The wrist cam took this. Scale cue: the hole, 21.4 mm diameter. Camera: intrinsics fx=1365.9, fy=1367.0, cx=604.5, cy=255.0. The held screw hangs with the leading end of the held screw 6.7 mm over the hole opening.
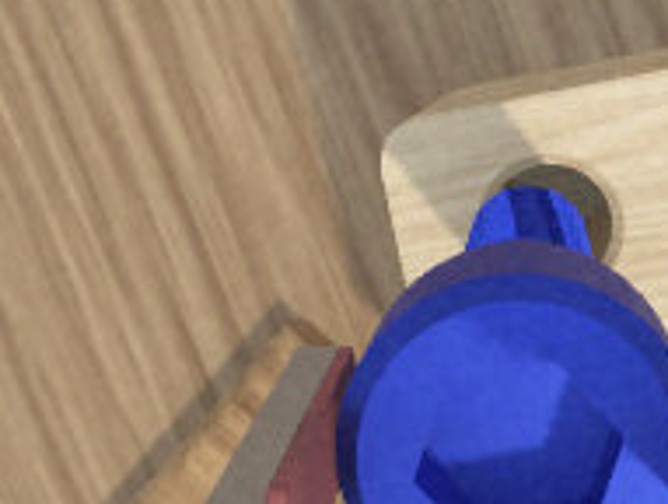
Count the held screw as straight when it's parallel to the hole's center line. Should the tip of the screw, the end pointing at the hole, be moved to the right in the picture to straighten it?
Yes
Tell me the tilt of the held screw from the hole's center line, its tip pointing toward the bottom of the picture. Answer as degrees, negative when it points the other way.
1.4
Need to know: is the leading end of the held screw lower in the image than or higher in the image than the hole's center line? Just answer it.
lower
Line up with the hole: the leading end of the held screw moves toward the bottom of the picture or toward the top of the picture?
up
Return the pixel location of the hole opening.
[550, 227]
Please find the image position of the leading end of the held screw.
[527, 242]
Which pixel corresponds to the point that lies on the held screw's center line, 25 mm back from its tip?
[526, 269]
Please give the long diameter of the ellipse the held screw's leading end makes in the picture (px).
109
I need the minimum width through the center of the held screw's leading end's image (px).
106
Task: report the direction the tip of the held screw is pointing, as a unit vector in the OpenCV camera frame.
[-0.05, -0.17, 0.98]
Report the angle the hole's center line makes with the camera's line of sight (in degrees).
10.0
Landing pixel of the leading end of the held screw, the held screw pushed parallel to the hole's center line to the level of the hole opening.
[530, 235]
